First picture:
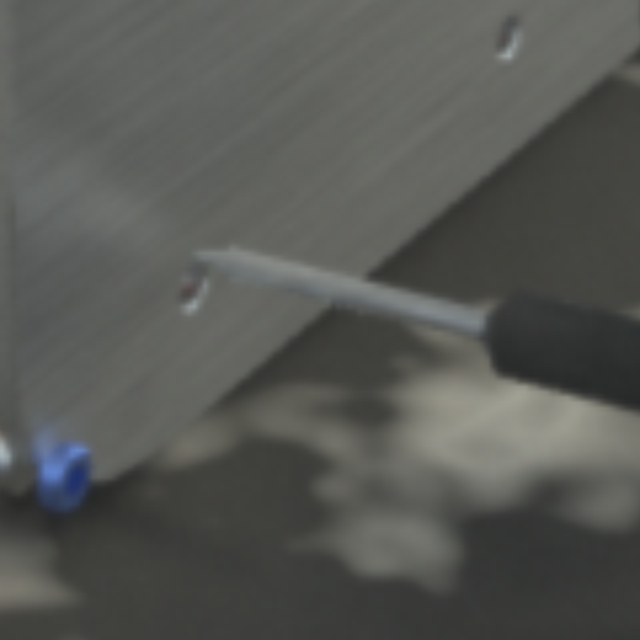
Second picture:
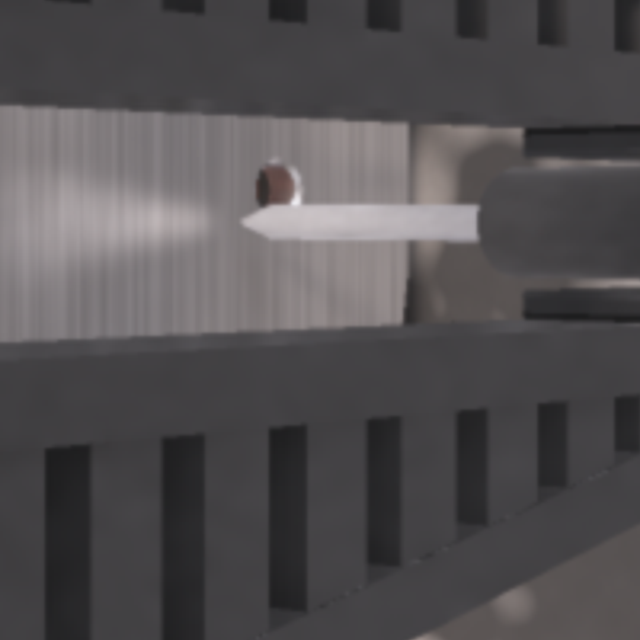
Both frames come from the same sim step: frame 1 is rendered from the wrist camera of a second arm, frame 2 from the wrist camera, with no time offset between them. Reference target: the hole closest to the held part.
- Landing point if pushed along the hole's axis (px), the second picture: (229, 221)
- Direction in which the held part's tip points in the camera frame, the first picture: [-0.78, -0.19, 0.59]
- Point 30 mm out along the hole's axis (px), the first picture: (553, 406)
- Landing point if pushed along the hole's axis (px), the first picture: (179, 248)
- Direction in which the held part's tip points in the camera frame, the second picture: [-0.77, 0.00, 0.64]
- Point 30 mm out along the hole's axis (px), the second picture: (619, 185)
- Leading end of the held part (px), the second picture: (242, 221)
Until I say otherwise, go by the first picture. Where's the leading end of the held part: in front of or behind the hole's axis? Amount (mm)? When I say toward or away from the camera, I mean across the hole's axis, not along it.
4.2 mm in front
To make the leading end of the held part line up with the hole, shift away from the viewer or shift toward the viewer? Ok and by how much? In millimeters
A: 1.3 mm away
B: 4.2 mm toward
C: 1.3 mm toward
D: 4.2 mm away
D
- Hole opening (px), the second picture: (278, 189)
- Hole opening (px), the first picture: (194, 285)
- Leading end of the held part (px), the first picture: (194, 253)
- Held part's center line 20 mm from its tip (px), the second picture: (445, 222)
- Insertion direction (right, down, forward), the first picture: [-0.79, -0.26, 0.55]
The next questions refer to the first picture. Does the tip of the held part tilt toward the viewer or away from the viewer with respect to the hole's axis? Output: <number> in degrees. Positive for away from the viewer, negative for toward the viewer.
3
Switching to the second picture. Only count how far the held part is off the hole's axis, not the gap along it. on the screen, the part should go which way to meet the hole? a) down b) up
b
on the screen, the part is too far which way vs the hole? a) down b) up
a
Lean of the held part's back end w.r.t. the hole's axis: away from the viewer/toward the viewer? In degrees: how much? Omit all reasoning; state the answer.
5° toward
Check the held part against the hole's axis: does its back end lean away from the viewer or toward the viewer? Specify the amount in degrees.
5° toward
